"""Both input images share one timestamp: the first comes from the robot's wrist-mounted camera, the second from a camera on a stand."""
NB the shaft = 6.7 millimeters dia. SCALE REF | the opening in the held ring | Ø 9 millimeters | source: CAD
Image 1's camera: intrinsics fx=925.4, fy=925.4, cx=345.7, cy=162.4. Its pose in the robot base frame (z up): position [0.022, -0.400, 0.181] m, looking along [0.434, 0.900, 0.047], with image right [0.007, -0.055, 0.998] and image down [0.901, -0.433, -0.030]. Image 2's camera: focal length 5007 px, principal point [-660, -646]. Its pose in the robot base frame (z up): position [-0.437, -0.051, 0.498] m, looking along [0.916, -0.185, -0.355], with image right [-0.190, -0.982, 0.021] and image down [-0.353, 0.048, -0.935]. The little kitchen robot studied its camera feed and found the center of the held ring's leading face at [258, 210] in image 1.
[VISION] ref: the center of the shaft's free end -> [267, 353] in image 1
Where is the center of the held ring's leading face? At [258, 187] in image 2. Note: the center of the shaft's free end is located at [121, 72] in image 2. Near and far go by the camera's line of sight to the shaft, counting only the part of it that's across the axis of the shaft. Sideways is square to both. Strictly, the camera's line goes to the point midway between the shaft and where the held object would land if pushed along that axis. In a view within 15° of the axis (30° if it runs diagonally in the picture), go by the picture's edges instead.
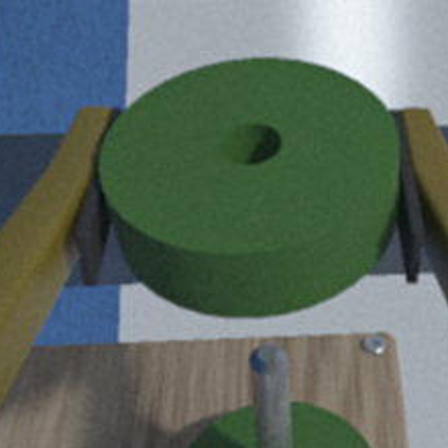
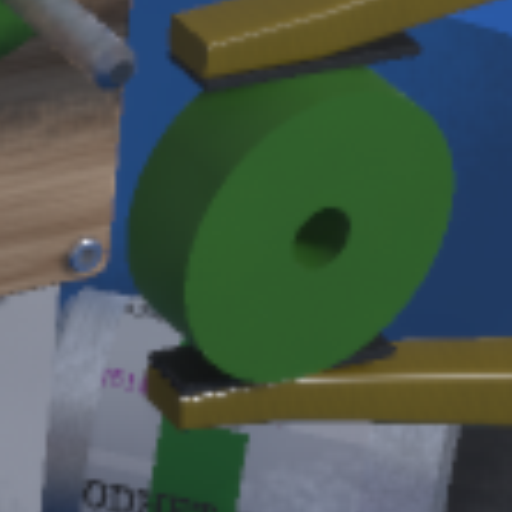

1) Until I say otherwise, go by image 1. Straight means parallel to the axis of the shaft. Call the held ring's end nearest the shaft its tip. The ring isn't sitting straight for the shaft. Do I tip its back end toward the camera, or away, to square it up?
Away
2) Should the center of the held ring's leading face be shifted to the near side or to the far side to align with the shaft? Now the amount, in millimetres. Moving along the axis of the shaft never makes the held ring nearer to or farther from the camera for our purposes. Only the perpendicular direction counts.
far side, 0.3 mm
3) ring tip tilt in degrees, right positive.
2
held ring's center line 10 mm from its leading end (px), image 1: [252, 159]
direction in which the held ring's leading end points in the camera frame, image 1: [0.03, 0.74, 0.67]
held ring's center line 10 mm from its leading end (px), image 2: [306, 227]
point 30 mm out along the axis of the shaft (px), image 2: [246, 180]
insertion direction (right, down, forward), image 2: [-0.40, -0.33, 0.85]
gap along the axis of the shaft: 32.5 mm
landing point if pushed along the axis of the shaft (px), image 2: [123, 71]
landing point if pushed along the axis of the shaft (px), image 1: [268, 354]
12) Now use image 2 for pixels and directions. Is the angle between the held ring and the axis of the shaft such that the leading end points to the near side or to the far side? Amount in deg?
near side, 4°
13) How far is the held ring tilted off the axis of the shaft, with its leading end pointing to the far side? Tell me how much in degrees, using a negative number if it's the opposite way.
-4
